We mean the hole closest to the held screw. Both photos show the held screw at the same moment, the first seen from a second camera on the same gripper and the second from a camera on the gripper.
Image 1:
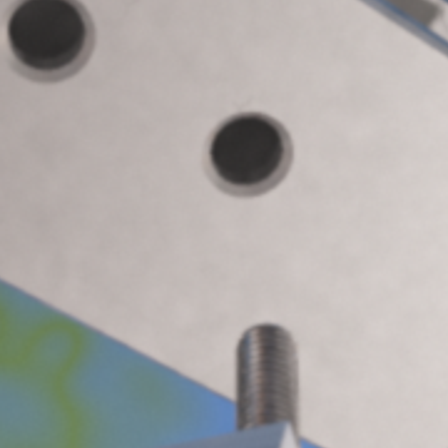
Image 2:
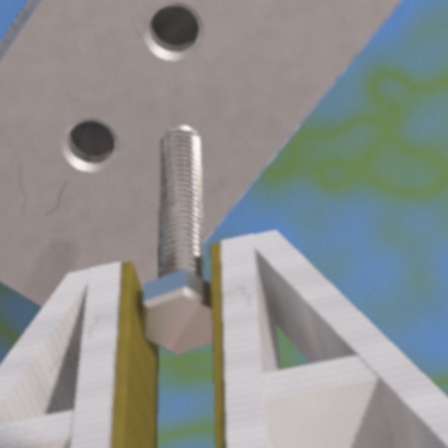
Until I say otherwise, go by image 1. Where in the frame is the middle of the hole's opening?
(247, 155)
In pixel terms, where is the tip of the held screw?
(266, 347)
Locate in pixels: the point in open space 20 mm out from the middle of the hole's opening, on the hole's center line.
(310, 330)
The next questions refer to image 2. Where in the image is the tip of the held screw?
(180, 141)
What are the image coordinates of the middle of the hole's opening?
(173, 31)
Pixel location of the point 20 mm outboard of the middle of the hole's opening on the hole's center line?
(150, 131)
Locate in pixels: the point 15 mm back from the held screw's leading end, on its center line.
(180, 273)
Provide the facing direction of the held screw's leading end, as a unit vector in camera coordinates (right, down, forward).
[-0.01, -0.61, 0.79]
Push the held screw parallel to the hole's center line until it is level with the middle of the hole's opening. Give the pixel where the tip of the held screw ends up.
(197, 51)
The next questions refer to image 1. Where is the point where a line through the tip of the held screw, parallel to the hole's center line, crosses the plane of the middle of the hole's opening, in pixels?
(216, 189)
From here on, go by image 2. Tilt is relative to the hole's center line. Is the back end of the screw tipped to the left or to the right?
right
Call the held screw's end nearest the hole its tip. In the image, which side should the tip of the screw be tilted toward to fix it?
Right
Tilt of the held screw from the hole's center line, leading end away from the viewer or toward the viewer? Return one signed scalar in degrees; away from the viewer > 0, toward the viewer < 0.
-7
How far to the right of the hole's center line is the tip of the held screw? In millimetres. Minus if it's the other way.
2.2
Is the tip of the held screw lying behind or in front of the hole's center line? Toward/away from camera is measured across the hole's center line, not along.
Behind
